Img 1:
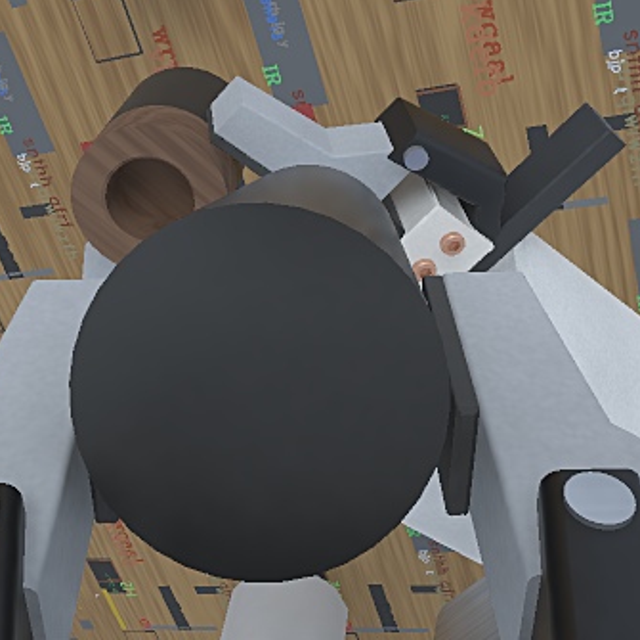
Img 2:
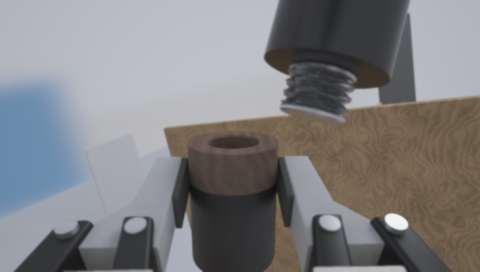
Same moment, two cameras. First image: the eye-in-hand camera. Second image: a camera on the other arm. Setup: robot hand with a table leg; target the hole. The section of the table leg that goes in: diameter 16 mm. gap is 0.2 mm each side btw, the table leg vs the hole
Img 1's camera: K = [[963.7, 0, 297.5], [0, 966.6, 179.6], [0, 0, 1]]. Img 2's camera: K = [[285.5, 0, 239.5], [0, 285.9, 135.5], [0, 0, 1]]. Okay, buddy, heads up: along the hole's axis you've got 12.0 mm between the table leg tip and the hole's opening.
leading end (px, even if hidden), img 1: (311, 247)
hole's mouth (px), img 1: (149, 201)
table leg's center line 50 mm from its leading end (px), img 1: (294, 292)
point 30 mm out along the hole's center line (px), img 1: (108, 277)
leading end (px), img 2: (310, 117)
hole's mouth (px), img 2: (233, 141)
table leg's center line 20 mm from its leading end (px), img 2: (332, 33)
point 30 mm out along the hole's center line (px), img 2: (232, 43)
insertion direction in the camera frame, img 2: [0.00, 0.97, 0.24]
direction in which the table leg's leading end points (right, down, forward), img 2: [-0.25, 0.97, 0.01]
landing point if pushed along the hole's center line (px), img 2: (307, 166)
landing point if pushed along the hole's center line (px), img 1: (314, 218)
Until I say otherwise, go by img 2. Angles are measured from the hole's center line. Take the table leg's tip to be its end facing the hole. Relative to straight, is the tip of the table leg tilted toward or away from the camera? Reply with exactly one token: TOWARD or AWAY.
TOWARD
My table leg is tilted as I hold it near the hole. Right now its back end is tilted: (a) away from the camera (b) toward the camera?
a
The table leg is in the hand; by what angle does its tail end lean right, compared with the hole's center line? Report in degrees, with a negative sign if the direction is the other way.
+13
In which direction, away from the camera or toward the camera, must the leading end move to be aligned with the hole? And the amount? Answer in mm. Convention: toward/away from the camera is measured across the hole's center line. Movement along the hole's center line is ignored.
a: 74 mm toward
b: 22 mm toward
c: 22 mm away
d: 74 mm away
c
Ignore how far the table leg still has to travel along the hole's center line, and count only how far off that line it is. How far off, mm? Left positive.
-21 mm
